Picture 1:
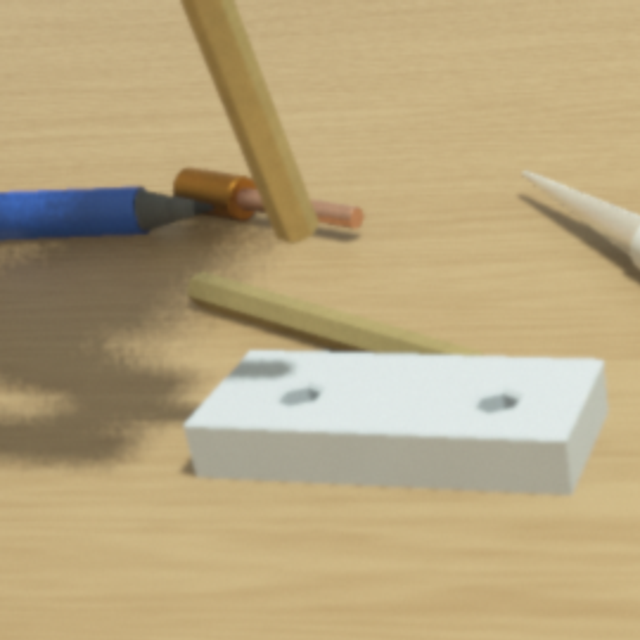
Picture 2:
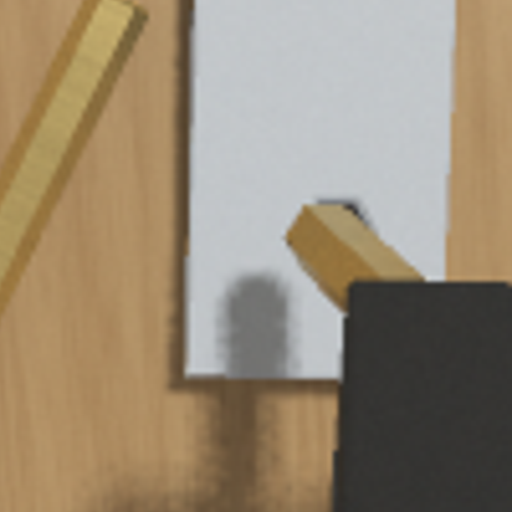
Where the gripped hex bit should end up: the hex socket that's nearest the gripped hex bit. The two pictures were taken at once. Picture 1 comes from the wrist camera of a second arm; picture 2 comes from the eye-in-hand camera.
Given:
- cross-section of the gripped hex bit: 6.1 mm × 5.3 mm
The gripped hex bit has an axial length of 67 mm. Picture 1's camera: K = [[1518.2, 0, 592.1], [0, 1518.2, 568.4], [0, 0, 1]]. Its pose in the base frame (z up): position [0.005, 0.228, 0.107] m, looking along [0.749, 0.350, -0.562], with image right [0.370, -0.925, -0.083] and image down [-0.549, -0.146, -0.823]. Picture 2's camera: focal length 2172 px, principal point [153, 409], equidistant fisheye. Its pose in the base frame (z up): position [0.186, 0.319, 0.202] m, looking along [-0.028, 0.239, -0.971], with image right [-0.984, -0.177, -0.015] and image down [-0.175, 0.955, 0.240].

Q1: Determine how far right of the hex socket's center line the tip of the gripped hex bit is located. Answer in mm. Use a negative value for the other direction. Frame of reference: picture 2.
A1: -2.9
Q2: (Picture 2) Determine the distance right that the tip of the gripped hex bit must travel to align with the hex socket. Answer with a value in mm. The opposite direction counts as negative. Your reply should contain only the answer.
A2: 2.9
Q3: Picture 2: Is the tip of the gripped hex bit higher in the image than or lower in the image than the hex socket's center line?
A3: Higher
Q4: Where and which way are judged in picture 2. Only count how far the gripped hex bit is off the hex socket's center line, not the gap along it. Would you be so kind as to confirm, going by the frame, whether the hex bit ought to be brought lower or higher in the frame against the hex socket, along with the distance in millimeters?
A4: Lower, 3.6 mm
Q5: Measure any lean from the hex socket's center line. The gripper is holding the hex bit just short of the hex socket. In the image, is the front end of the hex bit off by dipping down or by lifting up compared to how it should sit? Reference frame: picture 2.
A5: up
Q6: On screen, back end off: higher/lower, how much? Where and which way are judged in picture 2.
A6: Lower, 4.8°
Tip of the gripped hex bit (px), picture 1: [298, 233]
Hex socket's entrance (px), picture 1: [298, 393]
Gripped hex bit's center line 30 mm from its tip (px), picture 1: [217, 25]
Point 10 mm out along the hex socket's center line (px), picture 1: [285, 330]
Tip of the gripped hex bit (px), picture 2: [320, 235]
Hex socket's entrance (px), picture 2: [336, 234]
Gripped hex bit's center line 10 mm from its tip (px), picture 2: [353, 267]
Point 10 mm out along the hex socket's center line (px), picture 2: [344, 252]
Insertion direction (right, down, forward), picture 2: [0.02, -0.24, 0.97]
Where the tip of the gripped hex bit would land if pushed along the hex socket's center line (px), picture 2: [304, 194]
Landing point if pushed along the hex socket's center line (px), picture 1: [329, 384]
